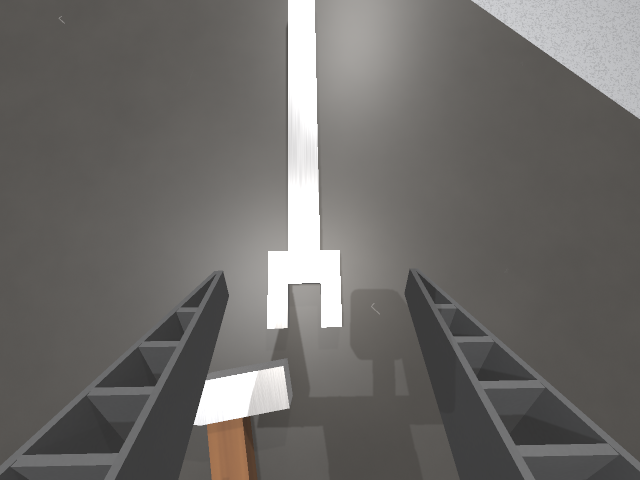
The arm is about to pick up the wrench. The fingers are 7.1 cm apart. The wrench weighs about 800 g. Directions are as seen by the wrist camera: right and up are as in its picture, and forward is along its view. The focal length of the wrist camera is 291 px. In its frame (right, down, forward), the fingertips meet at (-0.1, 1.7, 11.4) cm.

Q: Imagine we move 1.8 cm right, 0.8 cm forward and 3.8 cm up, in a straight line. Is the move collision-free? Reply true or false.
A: true
